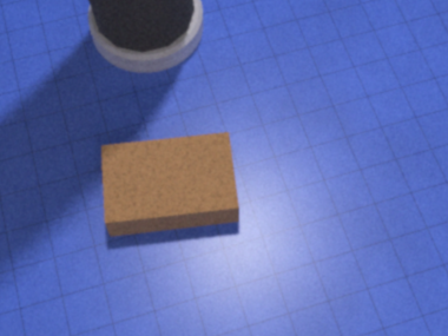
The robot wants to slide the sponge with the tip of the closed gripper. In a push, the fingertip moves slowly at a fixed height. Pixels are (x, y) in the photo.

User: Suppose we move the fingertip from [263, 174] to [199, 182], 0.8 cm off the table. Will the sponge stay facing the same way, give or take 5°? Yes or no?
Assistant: Yes
